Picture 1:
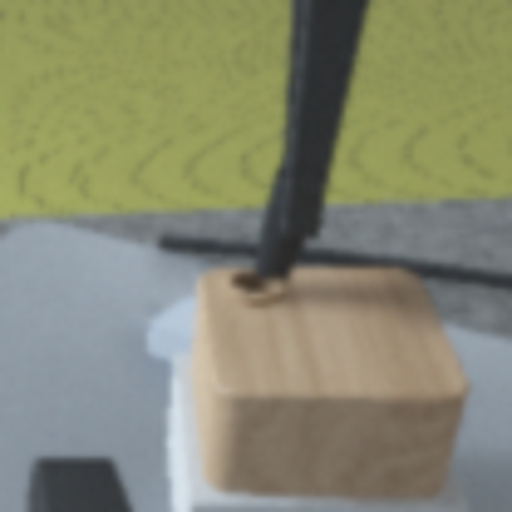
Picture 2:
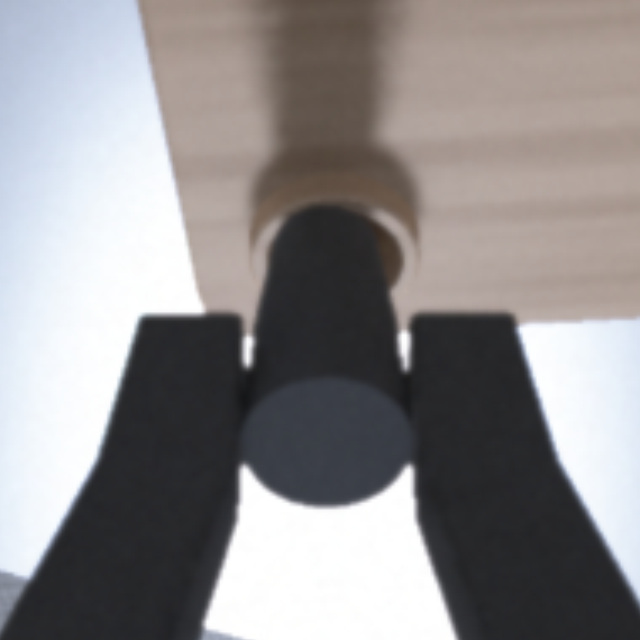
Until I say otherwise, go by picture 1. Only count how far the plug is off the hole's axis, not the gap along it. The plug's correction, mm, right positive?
-4.0 mm
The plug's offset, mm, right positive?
4.0 mm
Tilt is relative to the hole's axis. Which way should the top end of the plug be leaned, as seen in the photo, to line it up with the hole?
Left
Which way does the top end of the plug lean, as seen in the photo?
Right
